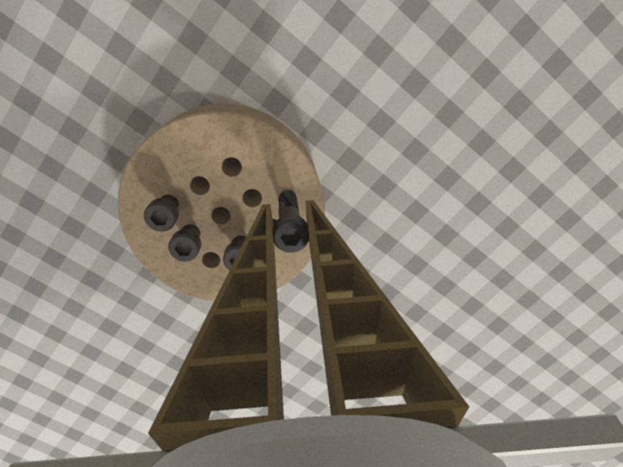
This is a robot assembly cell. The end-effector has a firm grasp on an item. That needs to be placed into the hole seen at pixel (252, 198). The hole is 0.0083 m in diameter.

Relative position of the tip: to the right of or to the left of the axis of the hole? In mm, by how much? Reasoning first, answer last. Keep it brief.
Tip at (287, 198), hole at (252, 198)
Gap along the axis ≈ 0.1 mm
Pushed straight in, it lands at (287, 198)
Its miss has a component of 35.3 px right
Scale that way ≈ 2.41 px/mm
Offset = 35.3 / 2.41 = 14.6 mm
Answer: 14.6 mm right
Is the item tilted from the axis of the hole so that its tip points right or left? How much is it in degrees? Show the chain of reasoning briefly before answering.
Tip at (287, 198)
30 mm back along its center line: (290, 228)
If it were straight, that would be at (290, 228)
The difference has a component of 0.0 px right
At about 2.89 px/mm, that's 0.0 / 2.89 = 0.0 mm
Its rear end leans asin(0.0 / 30) = 0° that way
Answer: 0 deg
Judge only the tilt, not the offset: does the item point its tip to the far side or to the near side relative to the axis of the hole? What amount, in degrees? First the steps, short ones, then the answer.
Tip at (287, 198)
30 mm back along its center line: (290, 228)
If it were straight, that would be at (290, 228)
The difference has a component of 0.0 px to the near side
At about 2.63 px/mm, that's 0.0 / 2.63 = 0.0 mm
Its rear end leans asin(0.0 / 30) = 0° that way
Answer: 0 deg
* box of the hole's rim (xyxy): [242, 188, 262, 207]
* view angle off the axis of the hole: 21 deg
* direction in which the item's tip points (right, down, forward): [-0.02, -0.38, 0.93]
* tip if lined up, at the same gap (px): (252, 198)
